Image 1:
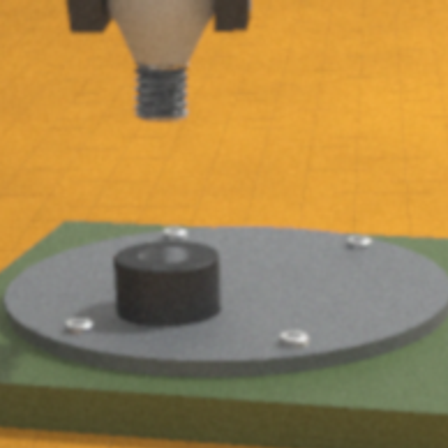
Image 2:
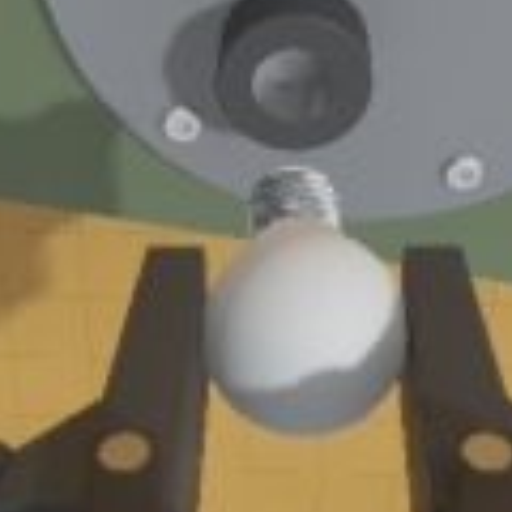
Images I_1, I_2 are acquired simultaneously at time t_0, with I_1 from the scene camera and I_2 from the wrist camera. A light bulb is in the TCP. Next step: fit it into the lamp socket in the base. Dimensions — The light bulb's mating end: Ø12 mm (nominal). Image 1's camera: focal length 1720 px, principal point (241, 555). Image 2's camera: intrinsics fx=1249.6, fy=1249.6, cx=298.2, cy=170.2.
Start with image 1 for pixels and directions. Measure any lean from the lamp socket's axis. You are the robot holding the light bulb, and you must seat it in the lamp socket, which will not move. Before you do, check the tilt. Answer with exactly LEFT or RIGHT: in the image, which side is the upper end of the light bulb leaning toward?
RIGHT
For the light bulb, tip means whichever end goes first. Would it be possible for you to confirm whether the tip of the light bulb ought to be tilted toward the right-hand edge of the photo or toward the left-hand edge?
It ought to be tilted toward the right-hand edge.
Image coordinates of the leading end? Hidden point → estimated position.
(160, 116)
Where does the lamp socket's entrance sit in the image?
(166, 254)
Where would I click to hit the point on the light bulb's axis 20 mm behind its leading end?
(161, 21)
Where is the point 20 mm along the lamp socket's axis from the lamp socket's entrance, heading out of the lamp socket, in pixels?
(162, 166)
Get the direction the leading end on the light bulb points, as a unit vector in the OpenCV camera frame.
[-0.03, 0.90, 0.44]
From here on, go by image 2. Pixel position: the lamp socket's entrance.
(294, 86)
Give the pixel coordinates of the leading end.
(293, 201)
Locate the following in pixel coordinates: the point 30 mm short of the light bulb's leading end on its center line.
(305, 353)
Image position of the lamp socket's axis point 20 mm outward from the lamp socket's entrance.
(293, 157)
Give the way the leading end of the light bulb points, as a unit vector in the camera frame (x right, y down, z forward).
[-0.05, -0.55, 0.83]
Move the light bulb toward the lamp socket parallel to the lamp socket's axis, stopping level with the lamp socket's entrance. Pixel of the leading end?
(294, 85)
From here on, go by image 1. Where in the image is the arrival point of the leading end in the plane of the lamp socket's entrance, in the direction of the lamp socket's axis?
(166, 254)
